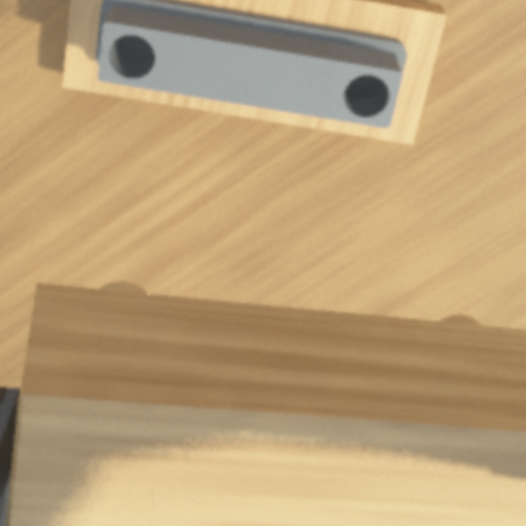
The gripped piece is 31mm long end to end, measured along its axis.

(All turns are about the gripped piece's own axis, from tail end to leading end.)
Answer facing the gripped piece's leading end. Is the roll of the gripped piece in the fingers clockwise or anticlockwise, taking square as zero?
anticlockwise
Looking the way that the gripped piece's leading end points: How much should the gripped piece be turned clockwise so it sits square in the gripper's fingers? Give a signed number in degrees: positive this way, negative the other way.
-14
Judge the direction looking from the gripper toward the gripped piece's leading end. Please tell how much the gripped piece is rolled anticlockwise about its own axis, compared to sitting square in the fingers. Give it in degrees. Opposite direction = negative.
-14
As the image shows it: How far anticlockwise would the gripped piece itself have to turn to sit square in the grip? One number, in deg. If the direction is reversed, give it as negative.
14
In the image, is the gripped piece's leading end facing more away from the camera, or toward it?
away
